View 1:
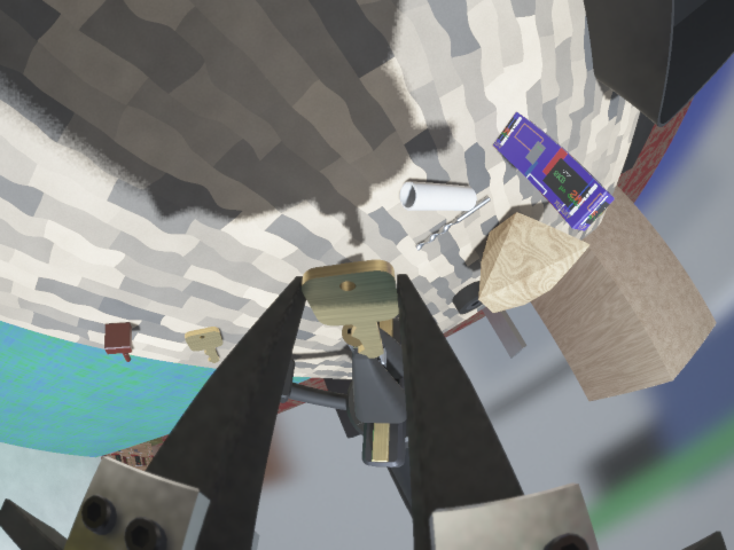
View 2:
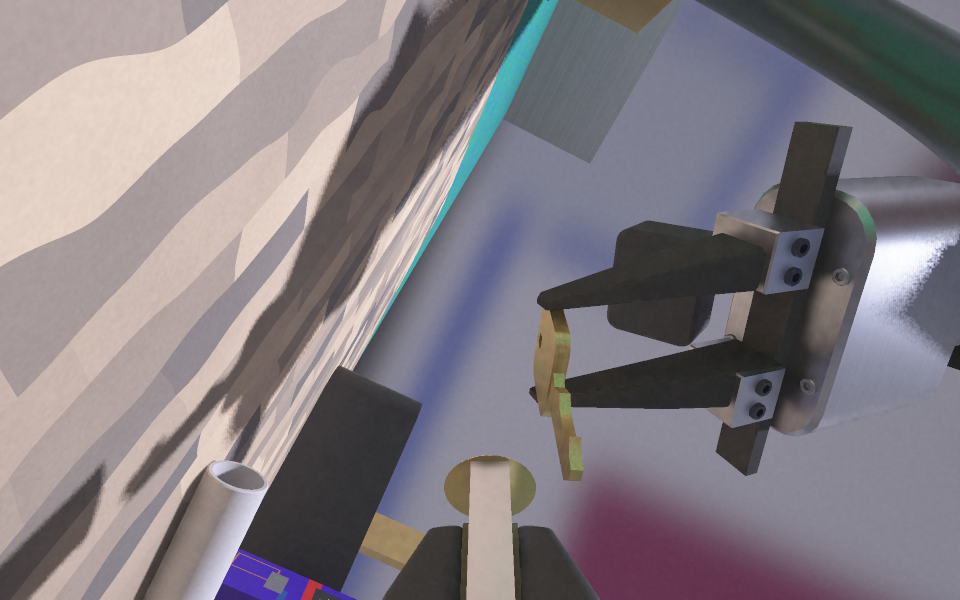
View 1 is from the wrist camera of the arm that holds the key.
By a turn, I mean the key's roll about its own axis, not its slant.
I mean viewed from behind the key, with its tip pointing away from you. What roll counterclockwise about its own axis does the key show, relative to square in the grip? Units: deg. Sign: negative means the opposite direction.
3
